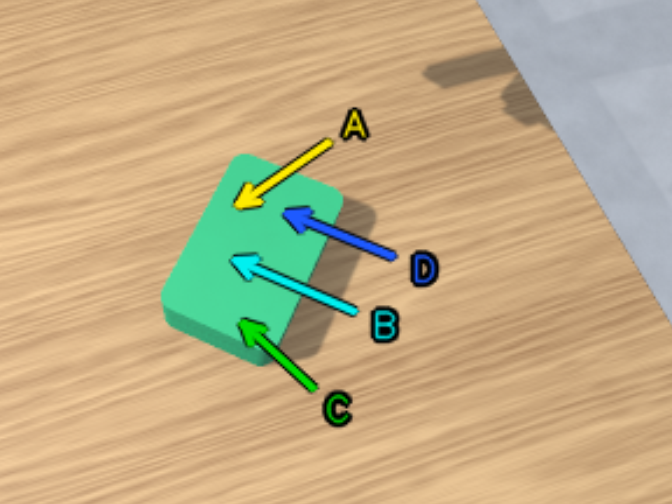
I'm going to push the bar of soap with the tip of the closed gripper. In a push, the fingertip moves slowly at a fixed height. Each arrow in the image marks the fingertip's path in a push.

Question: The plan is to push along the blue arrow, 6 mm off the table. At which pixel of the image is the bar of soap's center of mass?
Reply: (252, 258)

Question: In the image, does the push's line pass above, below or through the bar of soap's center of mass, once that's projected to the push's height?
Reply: Above it

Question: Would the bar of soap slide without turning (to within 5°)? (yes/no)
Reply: no
